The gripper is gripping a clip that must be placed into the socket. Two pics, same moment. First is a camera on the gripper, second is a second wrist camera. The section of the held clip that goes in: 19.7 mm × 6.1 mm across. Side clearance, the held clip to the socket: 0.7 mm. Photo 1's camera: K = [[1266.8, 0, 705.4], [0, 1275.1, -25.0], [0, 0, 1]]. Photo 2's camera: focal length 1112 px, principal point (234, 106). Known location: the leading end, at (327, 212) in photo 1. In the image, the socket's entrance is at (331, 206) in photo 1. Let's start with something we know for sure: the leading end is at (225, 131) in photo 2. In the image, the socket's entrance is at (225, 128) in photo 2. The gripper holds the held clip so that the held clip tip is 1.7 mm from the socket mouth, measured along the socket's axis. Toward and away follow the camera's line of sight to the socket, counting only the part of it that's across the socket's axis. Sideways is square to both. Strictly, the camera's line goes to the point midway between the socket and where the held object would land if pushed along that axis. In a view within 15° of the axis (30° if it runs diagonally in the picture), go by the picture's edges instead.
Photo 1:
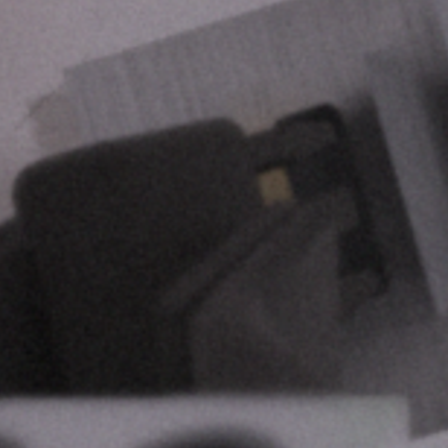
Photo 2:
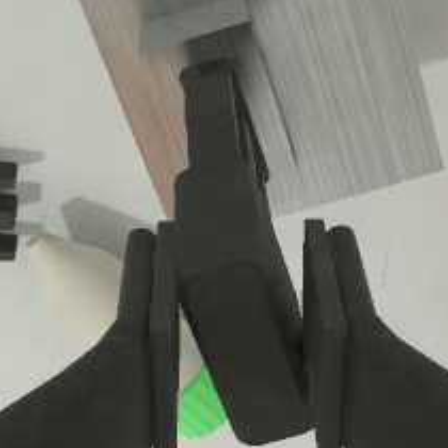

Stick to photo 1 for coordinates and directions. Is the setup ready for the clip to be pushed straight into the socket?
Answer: Yes. It's lined up and straight, so guide it straight in.

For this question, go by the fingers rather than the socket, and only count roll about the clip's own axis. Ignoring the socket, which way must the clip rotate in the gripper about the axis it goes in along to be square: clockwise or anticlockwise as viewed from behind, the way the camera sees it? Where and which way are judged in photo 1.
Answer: clockwise
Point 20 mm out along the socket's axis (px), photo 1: (259, 242)
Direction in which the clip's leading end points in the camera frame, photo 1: [0.02, 0.02, 1.00]
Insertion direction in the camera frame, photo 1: [0.02, 0.02, 1.00]
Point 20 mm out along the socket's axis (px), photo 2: (235, 210)
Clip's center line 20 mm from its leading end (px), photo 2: (234, 215)
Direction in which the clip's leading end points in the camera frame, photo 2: [-0.06, -0.48, 0.87]
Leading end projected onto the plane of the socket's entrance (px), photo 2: (224, 125)
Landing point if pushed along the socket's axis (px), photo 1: (332, 210)
